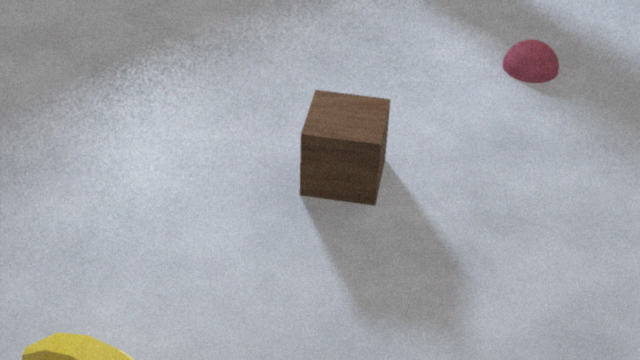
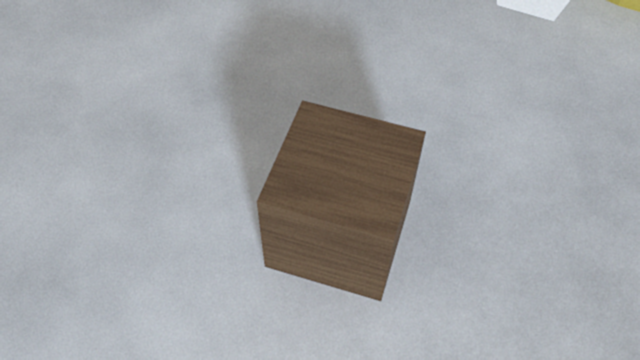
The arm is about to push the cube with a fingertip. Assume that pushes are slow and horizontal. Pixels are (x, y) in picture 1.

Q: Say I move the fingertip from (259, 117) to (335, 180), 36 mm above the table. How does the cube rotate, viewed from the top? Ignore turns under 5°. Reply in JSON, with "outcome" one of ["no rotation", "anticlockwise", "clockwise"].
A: {"outcome": "anticlockwise"}
